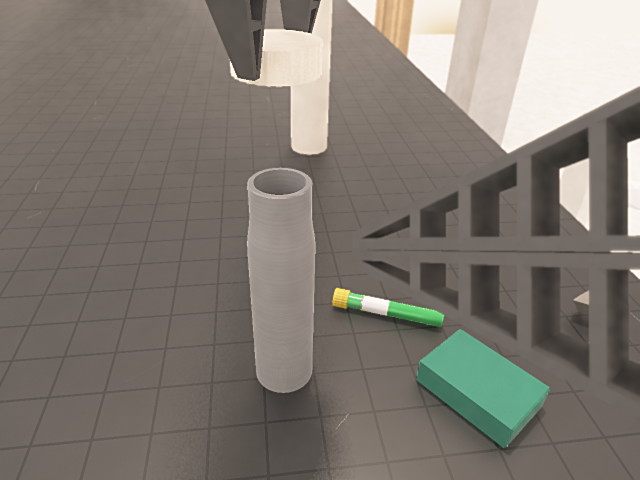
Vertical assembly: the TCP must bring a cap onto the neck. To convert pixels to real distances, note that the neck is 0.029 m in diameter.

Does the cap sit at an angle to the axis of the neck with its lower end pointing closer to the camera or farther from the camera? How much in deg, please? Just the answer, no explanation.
0°
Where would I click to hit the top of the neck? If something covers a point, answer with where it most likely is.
(279, 181)
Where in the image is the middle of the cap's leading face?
(276, 72)
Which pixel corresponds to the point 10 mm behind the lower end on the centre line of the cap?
(276, 45)
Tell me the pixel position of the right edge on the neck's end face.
(310, 181)
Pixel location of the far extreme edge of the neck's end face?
(279, 167)
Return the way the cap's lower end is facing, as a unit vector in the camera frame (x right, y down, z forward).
[-0.03, 0.82, 0.57]
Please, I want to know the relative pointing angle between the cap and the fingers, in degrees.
0°
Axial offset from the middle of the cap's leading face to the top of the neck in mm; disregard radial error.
48.0 mm
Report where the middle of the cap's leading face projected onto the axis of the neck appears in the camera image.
(277, 72)
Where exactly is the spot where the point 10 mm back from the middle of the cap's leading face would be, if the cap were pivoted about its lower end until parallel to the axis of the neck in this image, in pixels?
(276, 45)
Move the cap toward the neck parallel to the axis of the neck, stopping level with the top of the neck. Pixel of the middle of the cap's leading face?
(279, 180)
